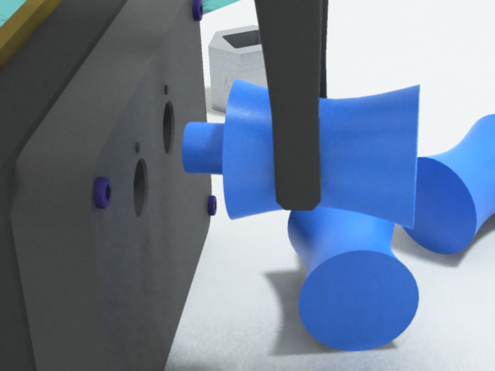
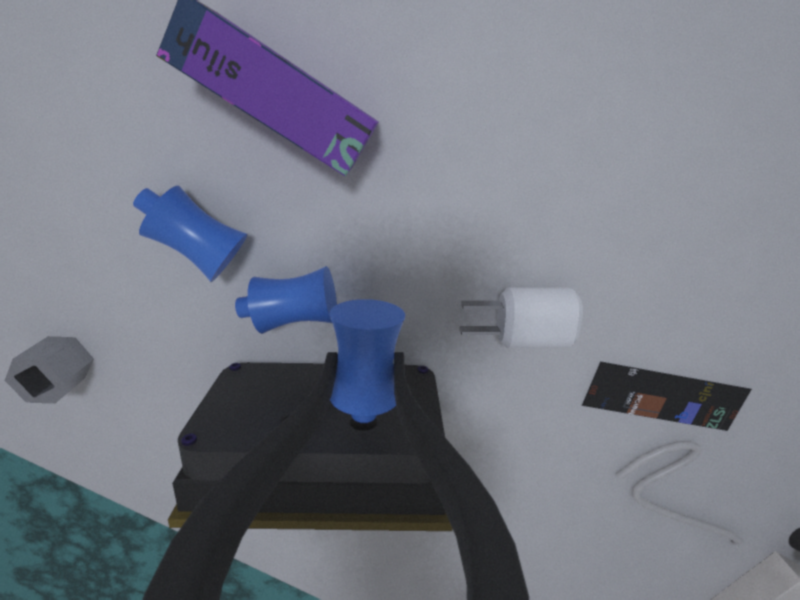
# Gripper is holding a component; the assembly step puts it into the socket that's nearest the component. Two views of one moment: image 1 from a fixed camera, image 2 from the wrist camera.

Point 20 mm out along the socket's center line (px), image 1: (246, 191)

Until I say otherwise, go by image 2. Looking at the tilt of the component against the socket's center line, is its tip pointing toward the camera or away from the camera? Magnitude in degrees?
1° toward

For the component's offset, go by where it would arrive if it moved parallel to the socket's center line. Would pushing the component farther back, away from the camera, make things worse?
No

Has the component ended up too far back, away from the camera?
No
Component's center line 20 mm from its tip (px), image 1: (296, 152)
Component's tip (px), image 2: (363, 415)

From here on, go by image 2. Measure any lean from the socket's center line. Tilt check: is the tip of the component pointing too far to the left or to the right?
left
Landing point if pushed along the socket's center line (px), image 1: (135, 146)
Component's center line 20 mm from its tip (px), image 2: (365, 368)
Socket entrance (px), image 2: (363, 421)
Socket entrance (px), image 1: (141, 189)
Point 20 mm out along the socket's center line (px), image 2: (363, 377)
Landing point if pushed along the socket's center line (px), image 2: (363, 436)
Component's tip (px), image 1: (187, 147)
